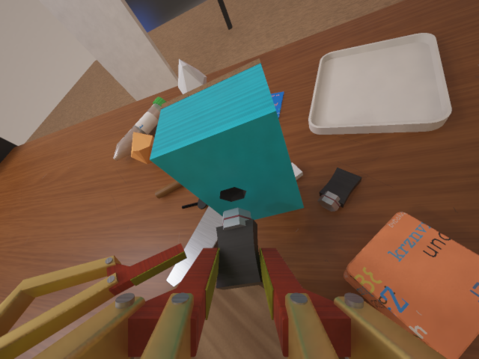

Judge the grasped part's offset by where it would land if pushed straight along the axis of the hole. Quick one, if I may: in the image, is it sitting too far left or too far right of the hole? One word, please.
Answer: right

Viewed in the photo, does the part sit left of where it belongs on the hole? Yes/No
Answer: No

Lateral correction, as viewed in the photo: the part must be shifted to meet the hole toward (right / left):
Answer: Left

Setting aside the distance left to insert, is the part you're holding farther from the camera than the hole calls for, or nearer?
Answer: Farther

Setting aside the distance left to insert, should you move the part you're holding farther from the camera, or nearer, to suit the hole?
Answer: Nearer

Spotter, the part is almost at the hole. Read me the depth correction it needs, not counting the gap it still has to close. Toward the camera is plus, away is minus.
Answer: +2.0 mm
